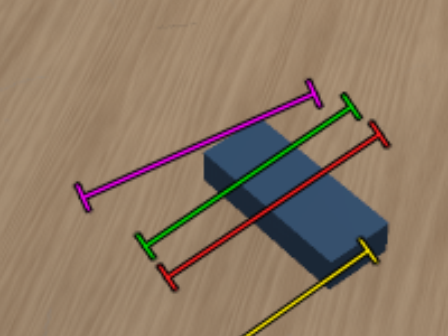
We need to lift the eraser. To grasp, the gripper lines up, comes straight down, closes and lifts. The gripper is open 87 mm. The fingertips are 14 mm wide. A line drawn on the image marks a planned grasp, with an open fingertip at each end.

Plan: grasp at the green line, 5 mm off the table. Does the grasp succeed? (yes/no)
yes
